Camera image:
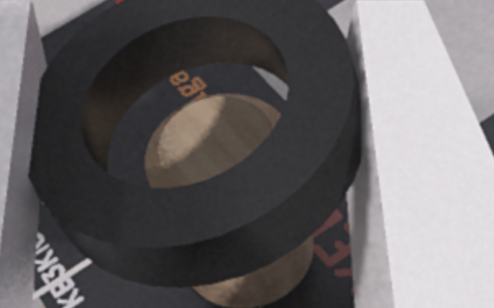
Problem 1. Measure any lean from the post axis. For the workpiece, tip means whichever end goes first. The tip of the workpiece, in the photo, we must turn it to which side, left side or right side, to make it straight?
left
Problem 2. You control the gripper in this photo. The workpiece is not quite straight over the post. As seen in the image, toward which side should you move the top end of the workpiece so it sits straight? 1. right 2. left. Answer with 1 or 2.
1
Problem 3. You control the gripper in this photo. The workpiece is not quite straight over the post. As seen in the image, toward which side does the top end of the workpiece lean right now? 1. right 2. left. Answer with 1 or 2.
2
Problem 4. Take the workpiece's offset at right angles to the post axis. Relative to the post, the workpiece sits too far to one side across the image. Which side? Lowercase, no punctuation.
left
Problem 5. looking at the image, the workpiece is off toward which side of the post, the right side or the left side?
the left side
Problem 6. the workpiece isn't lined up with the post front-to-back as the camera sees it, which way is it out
forward, toward the camera
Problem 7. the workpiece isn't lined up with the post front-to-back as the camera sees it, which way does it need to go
back, away from the camera
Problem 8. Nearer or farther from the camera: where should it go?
farther
